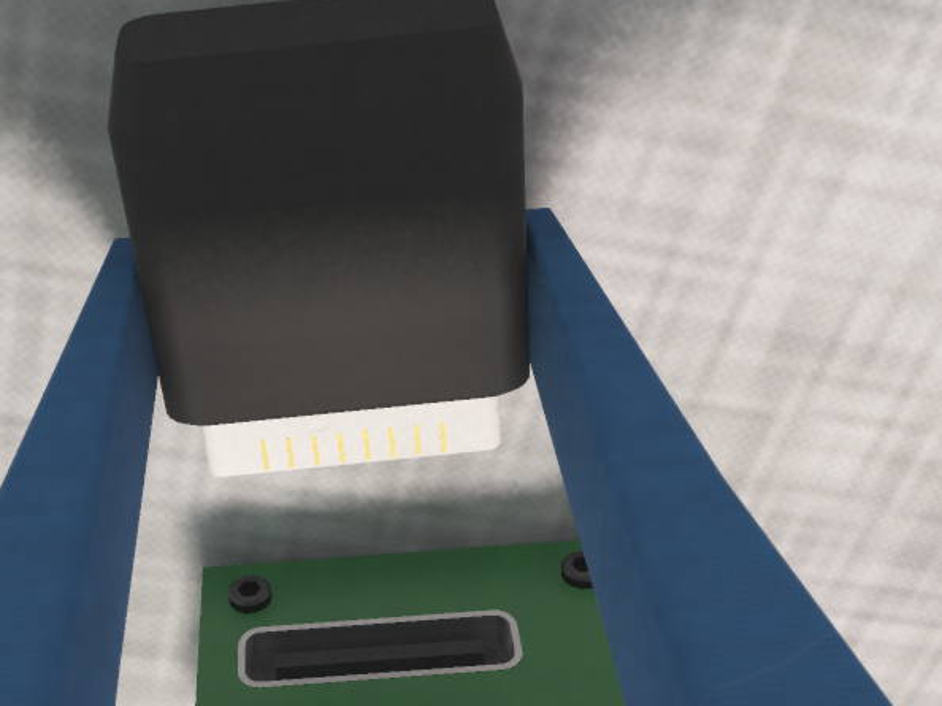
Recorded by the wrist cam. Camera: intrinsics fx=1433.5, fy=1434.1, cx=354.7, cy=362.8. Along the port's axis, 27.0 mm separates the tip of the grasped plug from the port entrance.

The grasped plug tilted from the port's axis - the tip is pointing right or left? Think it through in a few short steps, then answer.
Tip at (354, 444)
30 mm back along its center line: (322, 163)
If it were straight, that would be at (335, 164)
The difference has a component of 13.0 px left
At about 11.97 px/mm, that's 13.0 / 11.97 = 1.1 mm
Its tail end leans asin(1.1 / 30) = 2° that way, so its tip points right
Final answer: Right
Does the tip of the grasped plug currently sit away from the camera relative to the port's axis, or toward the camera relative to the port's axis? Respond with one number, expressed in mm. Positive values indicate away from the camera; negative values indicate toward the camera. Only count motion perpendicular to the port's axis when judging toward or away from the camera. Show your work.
Tip at (354, 444), port at (378, 648)
Gap along the axis ≈ 27.0 mm
Pushed straight in, it lands at (367, 641)
Its miss has a component of 7.7 px away from the camera
Scale that way ≈ 6.98 px/mm
Offset = 7.7 / 6.98 = 1.1 mm
Final answer: +1.1
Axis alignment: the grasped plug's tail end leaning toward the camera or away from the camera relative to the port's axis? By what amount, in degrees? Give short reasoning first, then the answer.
If it were straight, the grasped plug would be seen about 51° from end-on
It's seen about 52° from end-on
Its tail end leans 52 - 51 = 1° away from the camera, so its tip points toward the camera
Final answer: Away, 1 degree
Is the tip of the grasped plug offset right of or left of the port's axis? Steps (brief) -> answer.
Tip at (354, 444), port at (378, 648)
Gap along the axis ≈ 27.0 mm
Pushed straight in, it lands at (367, 641)
Its miss has a component of 10.6 px left
Scale that way ≈ 9.41 px/mm
Offset = 10.6 / 9.41 = 1.1 mm
Final answer: Left
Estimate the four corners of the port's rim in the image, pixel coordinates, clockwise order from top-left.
(245, 633), (508, 614), (517, 663), (244, 683)
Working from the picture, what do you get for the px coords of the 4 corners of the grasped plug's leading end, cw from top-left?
(211, 438), (494, 409), (503, 450), (208, 479)
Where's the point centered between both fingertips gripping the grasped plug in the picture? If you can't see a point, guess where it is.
(336, 279)
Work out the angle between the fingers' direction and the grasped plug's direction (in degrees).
87 degrees
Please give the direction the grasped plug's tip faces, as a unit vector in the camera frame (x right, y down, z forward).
[0.09, 0.81, 0.57]
